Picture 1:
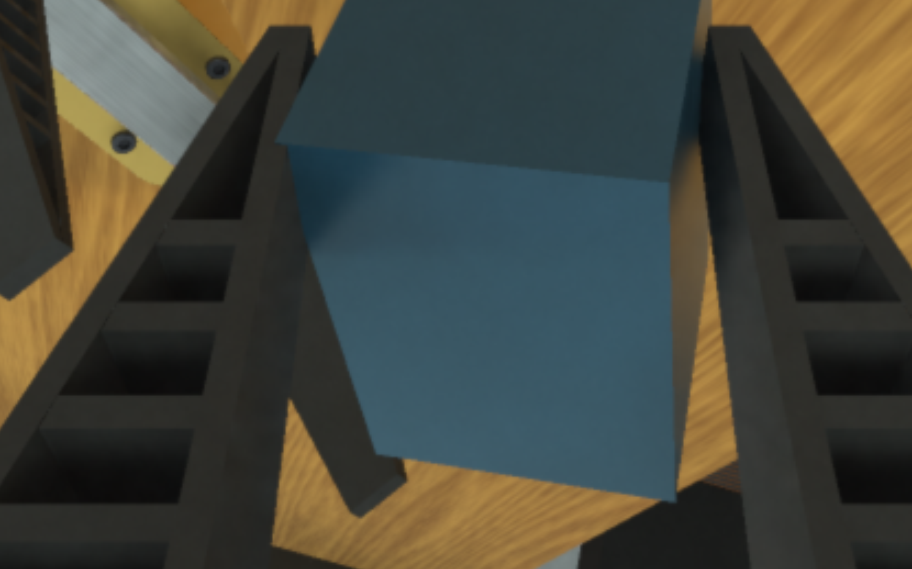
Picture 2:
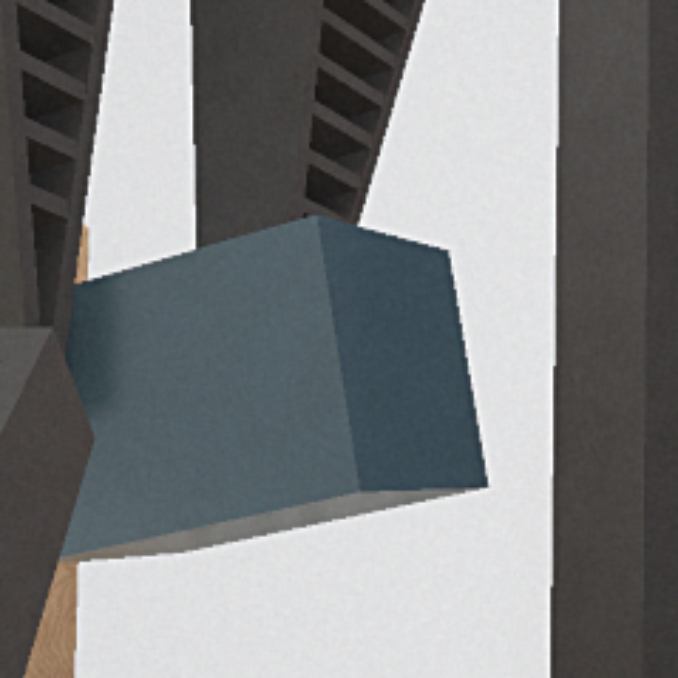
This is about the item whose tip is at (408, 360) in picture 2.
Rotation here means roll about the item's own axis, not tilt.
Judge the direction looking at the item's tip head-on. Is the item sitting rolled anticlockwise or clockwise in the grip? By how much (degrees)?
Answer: anticlockwise, 12.9°
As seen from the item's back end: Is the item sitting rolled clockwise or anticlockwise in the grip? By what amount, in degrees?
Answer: clockwise, 12.9°
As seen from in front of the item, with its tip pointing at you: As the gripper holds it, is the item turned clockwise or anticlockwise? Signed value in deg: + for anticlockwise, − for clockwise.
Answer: 12.9
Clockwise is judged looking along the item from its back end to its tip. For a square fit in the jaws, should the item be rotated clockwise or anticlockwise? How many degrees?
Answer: anticlockwise, 12.9°
